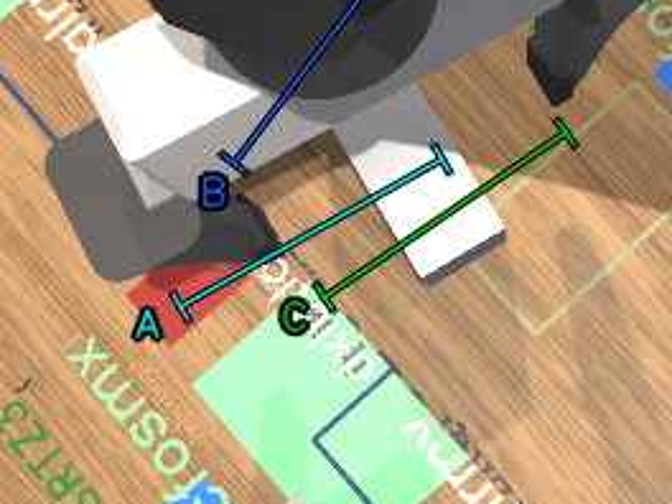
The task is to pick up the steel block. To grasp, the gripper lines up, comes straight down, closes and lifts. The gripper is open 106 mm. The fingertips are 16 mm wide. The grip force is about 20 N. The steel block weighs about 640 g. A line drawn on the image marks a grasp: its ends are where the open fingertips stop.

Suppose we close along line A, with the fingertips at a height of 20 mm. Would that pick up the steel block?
No
